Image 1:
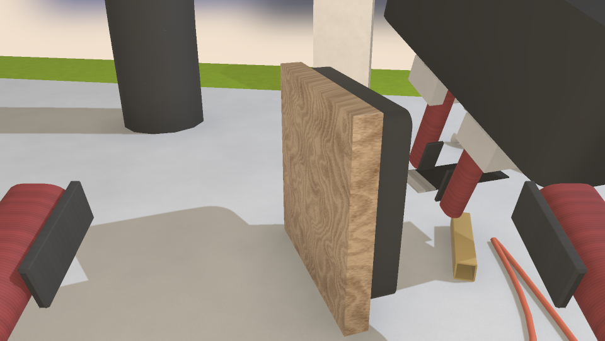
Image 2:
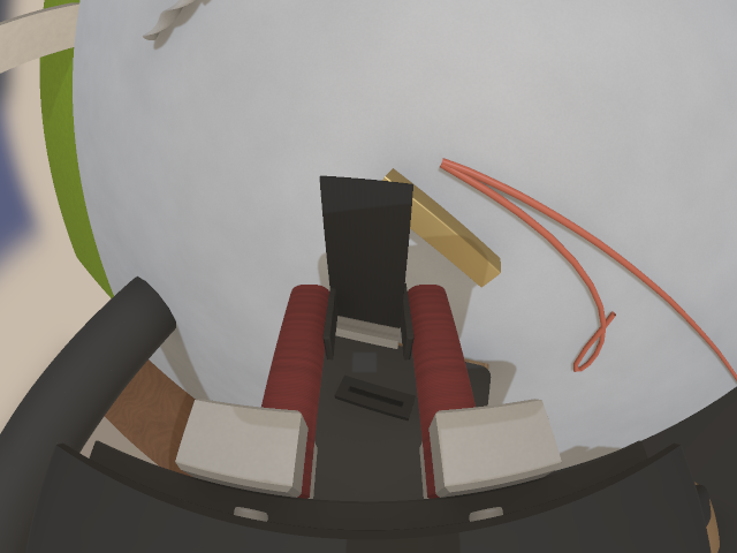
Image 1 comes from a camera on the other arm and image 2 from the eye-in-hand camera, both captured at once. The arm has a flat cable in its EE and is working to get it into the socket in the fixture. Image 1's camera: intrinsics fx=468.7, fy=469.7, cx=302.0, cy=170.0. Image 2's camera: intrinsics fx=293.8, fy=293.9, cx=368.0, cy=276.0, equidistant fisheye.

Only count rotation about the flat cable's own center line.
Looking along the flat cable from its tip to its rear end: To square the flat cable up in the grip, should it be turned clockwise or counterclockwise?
Clockwise
